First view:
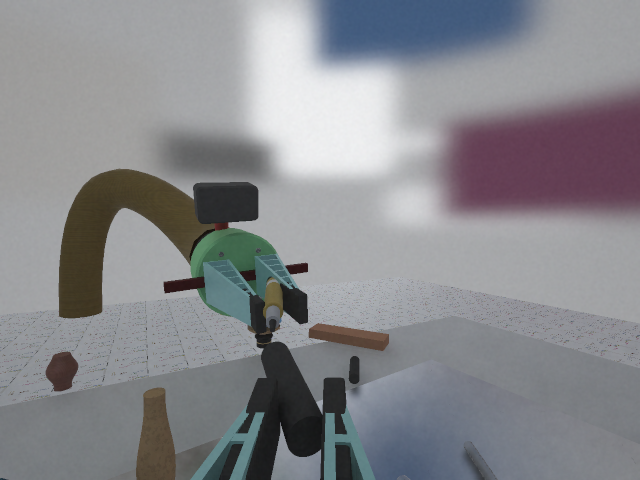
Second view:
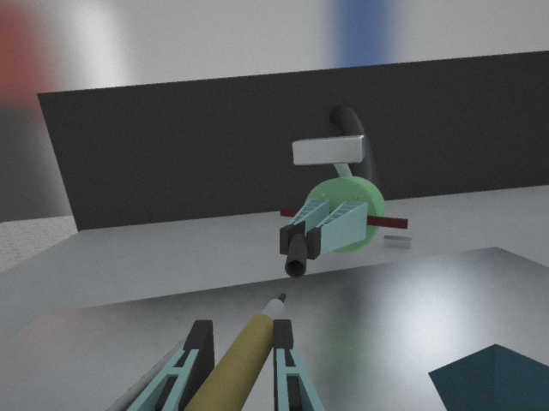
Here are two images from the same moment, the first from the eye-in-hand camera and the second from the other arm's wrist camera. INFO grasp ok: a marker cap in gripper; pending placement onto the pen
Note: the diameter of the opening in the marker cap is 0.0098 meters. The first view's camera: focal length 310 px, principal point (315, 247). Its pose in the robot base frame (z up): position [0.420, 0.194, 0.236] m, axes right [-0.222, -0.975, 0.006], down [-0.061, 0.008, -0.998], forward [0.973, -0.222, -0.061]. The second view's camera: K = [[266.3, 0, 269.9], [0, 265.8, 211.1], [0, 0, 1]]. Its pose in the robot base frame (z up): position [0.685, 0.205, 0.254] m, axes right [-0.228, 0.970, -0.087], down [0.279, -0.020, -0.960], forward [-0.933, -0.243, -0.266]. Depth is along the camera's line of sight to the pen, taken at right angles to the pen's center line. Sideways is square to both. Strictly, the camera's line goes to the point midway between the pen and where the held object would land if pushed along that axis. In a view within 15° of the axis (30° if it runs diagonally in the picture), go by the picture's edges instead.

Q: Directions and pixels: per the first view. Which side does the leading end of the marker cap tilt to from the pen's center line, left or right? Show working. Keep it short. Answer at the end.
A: Leading end at (275, 354)
30 mm back along its center line: (291, 395)
If it were straight, that would be at (274, 400)
The difference has a component of 17.3 px right
At about 3.0 px/mm, that's 17.3 / 3.0 = 5.8 mm
Its back end leans asin(5.8 / 30) = 11° that way, so its leading end points left
Final answer: left

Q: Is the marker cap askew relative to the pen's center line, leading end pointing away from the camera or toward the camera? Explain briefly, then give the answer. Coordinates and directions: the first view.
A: Leading end at (275, 354)
30 mm back along its center line: (291, 395)
If it were straight, that would be at (274, 400)
The difference has a component of 2.5 px toward the camera
At about 2.72 px/mm, that's 2.5 / 2.72 = 0.9 mm
Its back end leans asin(0.9 / 30) = 2° that way, so its leading end points away from the camera
Final answer: away

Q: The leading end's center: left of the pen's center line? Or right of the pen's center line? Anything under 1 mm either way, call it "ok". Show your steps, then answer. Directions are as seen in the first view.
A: Leading end at (275, 354), pen at (272, 330)
Gap along the axis ≈ 28.9 mm
Pushed straight on, it lands at (275, 327)
Its miss has a component of 3.1 px right
Scale that way ≈ 1.94 px/mm
Offset = 3.1 / 1.94 = 1.6 mm
Final answer: right

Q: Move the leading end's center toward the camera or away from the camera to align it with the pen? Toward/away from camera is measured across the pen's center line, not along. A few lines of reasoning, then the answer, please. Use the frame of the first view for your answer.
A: The first view: leading end at (275, 354), pen at (272, 330)
The second view: leading end at (295, 268), pen at (283, 295)
Let g be the gap along the axis, d the offset away from the first view's camera, and s the offset to the right in the first view
s ≈ 1.6 mm
In the first view it looks 10.2 mm out along the axis: 0.41 g + 0.91 d - 0.01 s = 10.2
In the second view it looks 16.2 mm out along the axis: 0.54 g - 0.71 d - 0.45 s = 16.2
Solving: g = 28.9 mm, d = -1.8 mm
Final answer: away

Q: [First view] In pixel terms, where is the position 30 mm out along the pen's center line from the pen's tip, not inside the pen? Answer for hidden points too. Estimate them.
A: (271, 360)

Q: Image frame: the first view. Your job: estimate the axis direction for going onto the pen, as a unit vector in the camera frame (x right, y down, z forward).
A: [-0.12, -0.16, 0.98]

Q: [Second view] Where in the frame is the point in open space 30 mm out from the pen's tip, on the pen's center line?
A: (298, 270)

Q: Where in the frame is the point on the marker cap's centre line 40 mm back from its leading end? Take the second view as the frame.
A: (298, 245)

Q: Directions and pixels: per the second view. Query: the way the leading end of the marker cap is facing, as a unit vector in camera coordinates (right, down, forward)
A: [-0.15, 0.20, -0.97]

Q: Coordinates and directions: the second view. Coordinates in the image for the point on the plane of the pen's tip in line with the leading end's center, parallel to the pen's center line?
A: (280, 291)
